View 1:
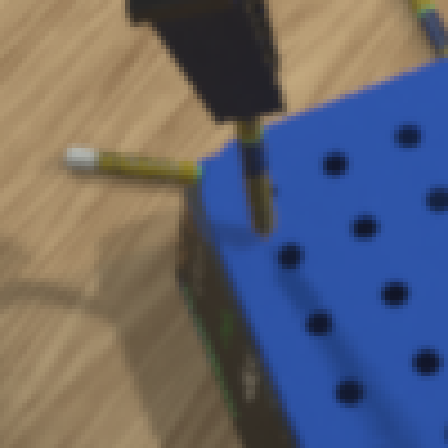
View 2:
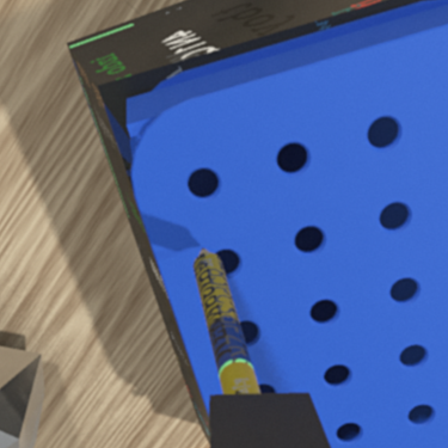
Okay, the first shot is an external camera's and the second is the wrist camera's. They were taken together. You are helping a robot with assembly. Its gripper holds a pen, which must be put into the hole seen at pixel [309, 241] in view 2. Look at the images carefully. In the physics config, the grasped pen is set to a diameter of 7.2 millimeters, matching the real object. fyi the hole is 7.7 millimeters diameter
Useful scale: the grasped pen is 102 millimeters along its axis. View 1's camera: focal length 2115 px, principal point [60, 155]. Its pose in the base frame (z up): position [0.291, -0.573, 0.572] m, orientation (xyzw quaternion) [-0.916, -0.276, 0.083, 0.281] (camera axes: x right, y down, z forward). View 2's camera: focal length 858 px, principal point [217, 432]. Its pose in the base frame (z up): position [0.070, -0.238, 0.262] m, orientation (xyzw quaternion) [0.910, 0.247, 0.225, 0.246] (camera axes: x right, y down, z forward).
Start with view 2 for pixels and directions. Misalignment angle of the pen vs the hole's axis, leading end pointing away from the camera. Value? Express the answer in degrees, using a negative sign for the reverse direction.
0
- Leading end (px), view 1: [266, 240]
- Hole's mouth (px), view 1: [364, 227]
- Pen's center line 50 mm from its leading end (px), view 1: [252, 147]
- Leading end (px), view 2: [203, 248]
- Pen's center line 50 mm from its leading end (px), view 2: [231, 353]
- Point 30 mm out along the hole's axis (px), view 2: [331, 299]
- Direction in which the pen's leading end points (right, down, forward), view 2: [-0.13, -0.61, 0.78]
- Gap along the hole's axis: 1.4 mm
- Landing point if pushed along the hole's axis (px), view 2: [202, 246]
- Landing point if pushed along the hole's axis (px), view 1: [266, 242]
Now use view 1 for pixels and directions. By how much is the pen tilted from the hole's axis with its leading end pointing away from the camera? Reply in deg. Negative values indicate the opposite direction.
-1
